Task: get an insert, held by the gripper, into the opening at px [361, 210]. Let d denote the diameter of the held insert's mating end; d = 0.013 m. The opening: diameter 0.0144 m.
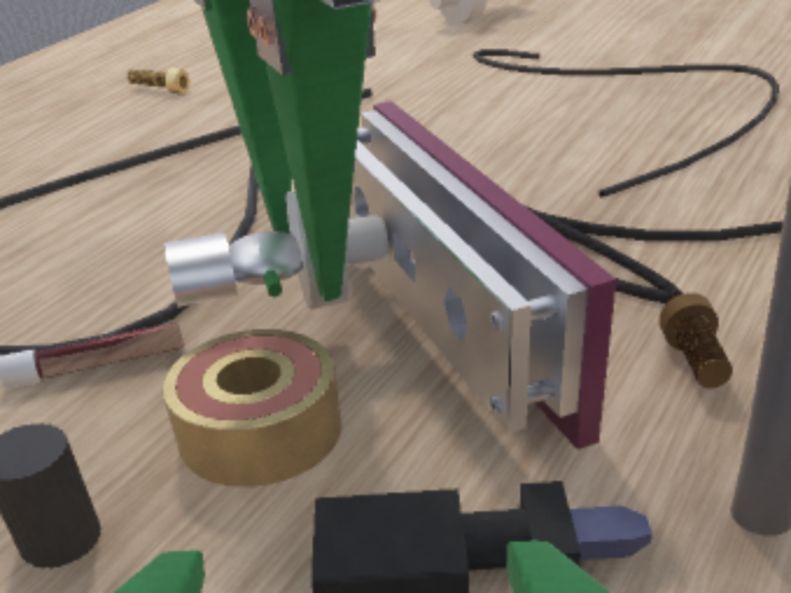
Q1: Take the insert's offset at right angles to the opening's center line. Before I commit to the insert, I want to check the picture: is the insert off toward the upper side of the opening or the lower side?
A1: It's off toward the lower side in the picture.
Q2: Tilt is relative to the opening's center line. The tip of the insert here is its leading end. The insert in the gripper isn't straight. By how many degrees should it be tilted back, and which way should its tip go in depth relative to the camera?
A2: 7°, tip away from the camera
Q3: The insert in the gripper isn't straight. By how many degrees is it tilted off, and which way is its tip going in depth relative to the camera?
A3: 7°, tip toward the camera
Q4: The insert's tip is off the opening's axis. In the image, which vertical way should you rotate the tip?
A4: Up
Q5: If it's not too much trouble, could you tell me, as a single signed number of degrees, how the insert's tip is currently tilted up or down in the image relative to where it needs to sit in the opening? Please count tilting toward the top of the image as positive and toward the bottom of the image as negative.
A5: -4°
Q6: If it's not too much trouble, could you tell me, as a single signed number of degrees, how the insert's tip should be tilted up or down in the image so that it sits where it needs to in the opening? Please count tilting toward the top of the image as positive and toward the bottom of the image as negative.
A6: +4°
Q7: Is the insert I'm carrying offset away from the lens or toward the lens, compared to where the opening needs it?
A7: It's offset toward the lens.
